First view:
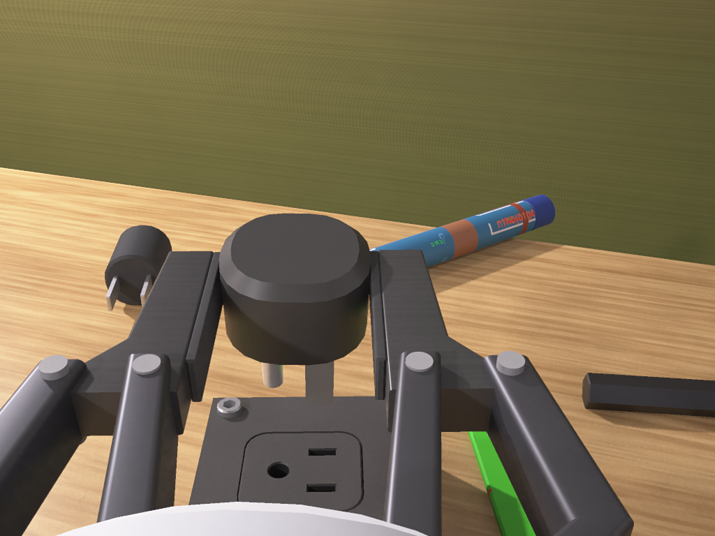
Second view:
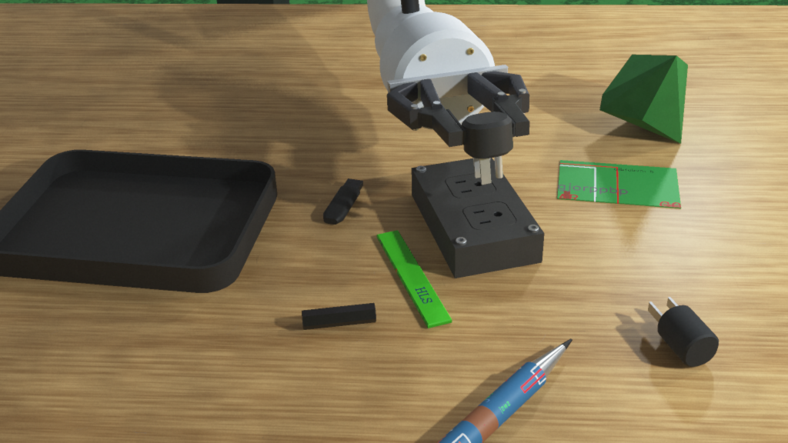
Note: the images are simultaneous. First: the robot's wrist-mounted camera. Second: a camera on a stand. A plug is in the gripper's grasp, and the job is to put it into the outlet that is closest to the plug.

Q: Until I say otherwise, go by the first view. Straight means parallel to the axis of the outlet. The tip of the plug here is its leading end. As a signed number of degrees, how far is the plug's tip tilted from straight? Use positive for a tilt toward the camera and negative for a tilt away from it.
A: -12°
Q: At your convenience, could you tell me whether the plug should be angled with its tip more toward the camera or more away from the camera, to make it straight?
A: Toward
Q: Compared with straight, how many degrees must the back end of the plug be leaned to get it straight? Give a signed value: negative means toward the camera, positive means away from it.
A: +12°
